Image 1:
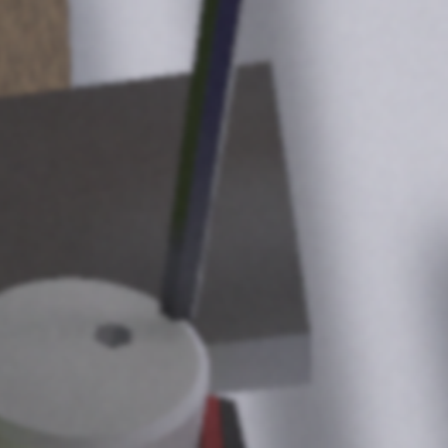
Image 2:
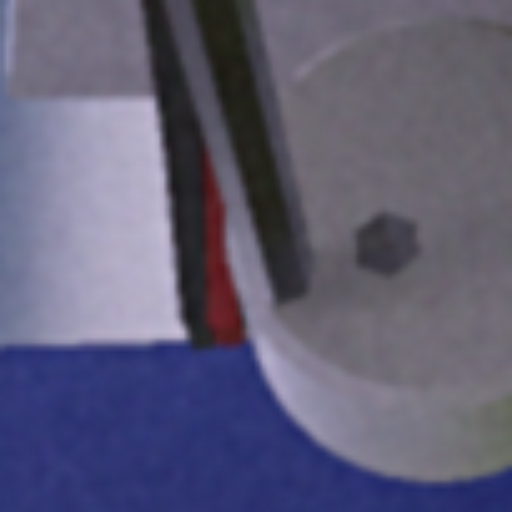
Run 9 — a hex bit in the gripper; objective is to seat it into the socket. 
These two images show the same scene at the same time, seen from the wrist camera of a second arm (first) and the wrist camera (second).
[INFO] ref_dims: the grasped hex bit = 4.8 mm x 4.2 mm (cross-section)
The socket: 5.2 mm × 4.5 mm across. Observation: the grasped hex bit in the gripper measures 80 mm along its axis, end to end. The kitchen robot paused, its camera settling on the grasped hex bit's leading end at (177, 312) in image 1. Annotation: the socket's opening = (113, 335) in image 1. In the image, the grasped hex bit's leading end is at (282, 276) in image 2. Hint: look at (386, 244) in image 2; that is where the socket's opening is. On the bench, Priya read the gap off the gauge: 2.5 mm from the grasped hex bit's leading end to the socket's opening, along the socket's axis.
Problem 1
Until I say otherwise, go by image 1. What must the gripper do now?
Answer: Turn the hex bit 15° counterclockwise, as seen from its back end. Shift the hex bit 7.2 mm left and 2.7 mm towards the camera. Then slide it straight in.
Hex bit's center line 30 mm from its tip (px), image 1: (211, 83)
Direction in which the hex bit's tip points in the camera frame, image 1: [-0.13, 0.86, 0.49]
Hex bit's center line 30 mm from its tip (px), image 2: (228, 70)
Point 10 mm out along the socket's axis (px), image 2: (376, 184)
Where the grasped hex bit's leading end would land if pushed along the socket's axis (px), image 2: (286, 289)
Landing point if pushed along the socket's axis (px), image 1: (174, 329)
